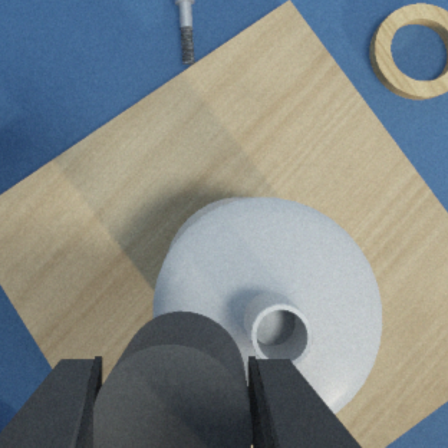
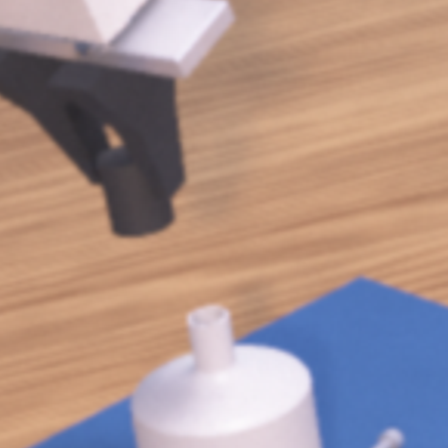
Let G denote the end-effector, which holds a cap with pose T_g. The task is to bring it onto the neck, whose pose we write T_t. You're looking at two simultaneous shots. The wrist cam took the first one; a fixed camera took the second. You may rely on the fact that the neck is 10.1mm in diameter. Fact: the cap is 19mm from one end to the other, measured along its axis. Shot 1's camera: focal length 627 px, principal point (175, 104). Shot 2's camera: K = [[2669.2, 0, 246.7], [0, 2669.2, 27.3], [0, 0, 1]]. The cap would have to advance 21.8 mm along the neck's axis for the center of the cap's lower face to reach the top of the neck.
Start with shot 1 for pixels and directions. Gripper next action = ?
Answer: Tilt the cap's rear end 3 deg right, pivoting on its leading end. Shift the cap 15.7 mm right. Then push it straight on.
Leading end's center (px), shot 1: (182, 375)
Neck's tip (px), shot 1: (282, 336)
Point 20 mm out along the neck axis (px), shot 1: (304, 370)
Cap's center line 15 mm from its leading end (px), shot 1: (174, 415)
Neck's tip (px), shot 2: (207, 316)
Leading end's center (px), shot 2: (143, 225)
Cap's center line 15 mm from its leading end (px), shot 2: (131, 168)
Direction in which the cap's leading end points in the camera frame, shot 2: [0.18, 0.94, 0.30]
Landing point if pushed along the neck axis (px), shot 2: (157, 306)
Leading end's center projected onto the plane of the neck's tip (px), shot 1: (184, 337)

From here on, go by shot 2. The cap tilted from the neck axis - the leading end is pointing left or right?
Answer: Right

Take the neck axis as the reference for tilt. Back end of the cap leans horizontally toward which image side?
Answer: Left
